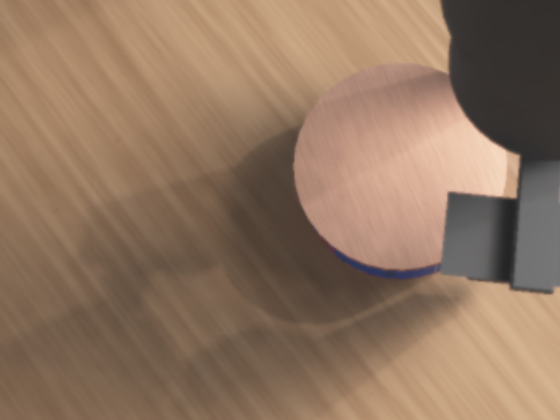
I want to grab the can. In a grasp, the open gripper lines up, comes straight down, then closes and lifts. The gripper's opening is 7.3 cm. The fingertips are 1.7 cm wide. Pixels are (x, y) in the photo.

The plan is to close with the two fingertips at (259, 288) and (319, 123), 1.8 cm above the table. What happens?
A finger hits the can on the way in.
